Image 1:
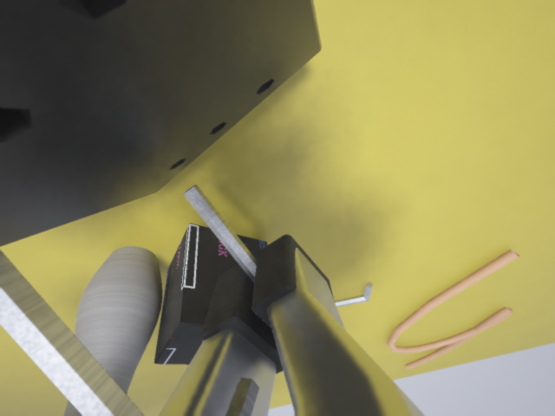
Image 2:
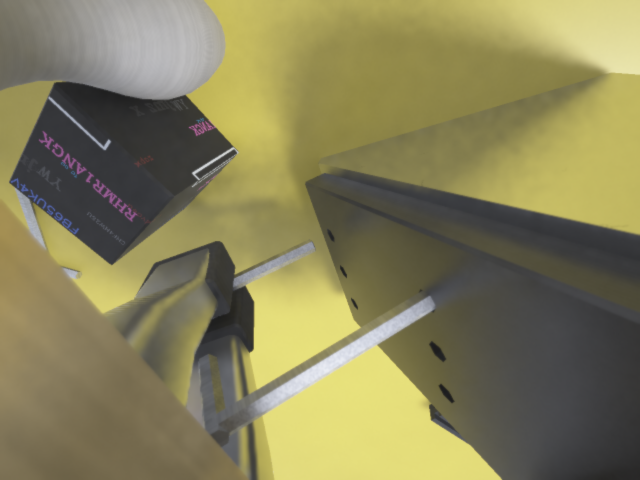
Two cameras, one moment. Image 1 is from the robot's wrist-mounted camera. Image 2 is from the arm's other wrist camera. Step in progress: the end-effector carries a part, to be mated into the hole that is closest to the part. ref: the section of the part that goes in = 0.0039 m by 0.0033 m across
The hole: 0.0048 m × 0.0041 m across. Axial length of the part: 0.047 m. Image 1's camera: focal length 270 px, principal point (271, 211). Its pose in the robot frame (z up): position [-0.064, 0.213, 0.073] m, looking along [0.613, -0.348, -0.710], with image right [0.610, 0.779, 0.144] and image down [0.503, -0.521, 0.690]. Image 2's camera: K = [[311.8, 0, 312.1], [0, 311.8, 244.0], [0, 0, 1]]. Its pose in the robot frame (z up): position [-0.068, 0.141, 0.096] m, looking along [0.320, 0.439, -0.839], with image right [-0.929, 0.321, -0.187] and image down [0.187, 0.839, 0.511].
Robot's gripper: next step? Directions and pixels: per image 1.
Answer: Tilt the part's tail end 3° nearer to the camera, pivoting on its tip. Turn it 3° anticlockwise, as seen from its tail end. Shift the part 1.3 mm to the right and 0.9 mm further from the camera. Then guide it straight in.
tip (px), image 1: (189, 189)
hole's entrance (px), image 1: (177, 164)
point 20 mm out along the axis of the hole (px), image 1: (229, 233)
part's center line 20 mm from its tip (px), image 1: (242, 255)
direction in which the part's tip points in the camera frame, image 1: [-0.59, -0.79, -0.15]
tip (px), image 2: (313, 244)
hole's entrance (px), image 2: (330, 235)
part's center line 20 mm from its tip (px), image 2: (247, 276)
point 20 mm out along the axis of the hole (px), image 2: (268, 267)
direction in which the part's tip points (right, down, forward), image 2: [0.89, -0.43, 0.17]
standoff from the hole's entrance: 6.3 mm
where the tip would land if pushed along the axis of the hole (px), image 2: (332, 235)
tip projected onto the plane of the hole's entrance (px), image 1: (172, 166)
